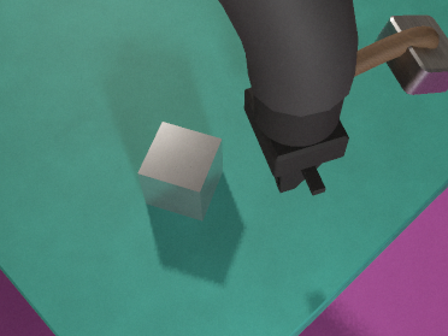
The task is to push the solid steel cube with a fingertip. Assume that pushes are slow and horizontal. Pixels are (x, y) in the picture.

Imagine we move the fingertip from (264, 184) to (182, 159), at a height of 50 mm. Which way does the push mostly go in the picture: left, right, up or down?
left

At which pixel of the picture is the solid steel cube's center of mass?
(182, 172)

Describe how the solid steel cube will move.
It slides along with almost no turn.
